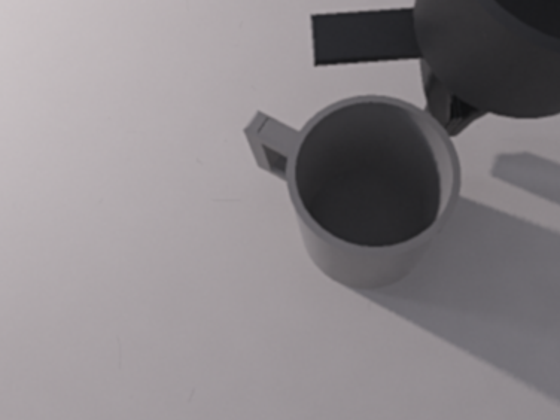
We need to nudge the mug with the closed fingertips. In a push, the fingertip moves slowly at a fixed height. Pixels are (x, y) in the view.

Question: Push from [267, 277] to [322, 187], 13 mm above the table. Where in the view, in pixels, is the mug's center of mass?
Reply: [357, 198]

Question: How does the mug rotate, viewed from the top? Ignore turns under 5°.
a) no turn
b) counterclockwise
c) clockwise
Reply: c
